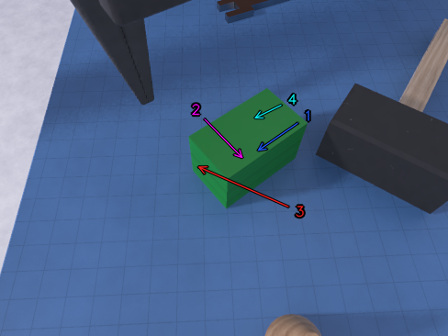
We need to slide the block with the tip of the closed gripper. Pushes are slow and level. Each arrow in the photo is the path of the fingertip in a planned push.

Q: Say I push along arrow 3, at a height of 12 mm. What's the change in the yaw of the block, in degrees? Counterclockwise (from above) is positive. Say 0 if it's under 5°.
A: -45
